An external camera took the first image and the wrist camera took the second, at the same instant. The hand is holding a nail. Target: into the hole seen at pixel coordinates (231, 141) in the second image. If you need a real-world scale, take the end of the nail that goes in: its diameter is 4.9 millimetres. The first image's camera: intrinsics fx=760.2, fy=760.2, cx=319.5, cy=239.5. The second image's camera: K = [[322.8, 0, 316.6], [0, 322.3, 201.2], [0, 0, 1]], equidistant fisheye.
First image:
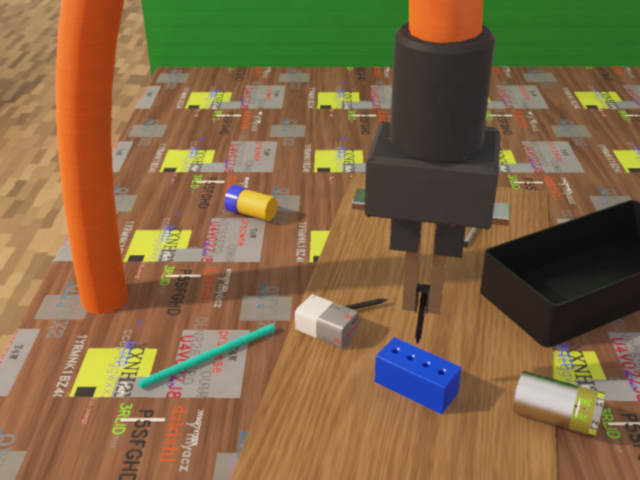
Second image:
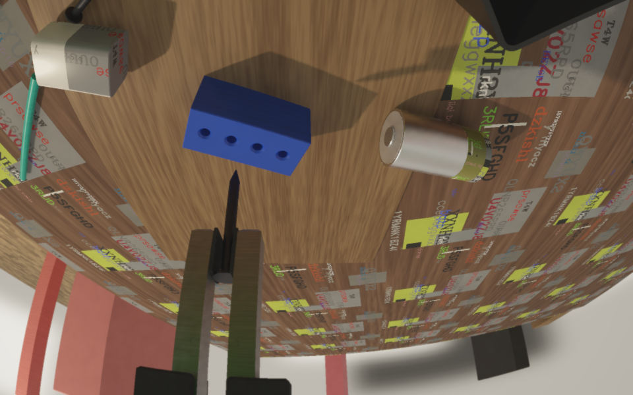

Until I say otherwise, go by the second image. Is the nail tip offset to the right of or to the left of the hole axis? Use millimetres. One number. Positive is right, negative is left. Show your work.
Tip at (236,170), hole at (231,141)
Gap along the axis ≈ 16.9 mm
Pushed straight in, it lands at (240,144)
Its miss has a component of 9.8 px right
Scale that way ≈ 1.98 px/mm
Offset = 9.8 / 1.98 = 4.9 mm
Final answer: 4.9
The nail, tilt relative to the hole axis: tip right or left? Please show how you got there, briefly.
Tip at (236,170)
50 mm back along its center line: (227,268)
If it were straight, that would be at (222,269)
The difference has a component of 4.7 px right
At about 2.6 px/mm, that's 4.7 / 2.6 = 1.8 mm
Its tail end leans asin(1.8 / 50) = 2° that way, so its tip points left
Final answer: left
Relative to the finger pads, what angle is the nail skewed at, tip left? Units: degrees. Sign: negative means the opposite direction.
2
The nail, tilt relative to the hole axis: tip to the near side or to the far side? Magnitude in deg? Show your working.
If it were straight, the nail would be seen about 50° from end-on
It's seen about 48° from end-on
Its tail end leans 50 - 48 = 2° to the near side, so its tip points to the far side
Final answer: far side, 2°
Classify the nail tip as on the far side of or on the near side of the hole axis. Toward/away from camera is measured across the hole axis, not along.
far side
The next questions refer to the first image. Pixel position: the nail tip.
(417,344)
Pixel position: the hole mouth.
(410,357)
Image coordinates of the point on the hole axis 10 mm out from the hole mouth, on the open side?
(411,347)
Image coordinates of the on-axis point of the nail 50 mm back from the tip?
(424,292)
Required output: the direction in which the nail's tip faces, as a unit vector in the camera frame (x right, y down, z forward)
[-0.03, 0.83, 0.55]
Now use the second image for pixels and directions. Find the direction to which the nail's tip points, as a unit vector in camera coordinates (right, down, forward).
[-0.07, -0.80, 0.59]
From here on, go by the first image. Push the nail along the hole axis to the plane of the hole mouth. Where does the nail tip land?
(415,360)
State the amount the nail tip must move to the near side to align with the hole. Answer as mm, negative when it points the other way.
-3.1
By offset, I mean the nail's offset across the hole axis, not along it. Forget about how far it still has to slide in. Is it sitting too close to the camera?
Yes
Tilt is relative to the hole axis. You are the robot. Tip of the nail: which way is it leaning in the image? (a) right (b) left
b
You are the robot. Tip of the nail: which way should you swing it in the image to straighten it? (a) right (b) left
a
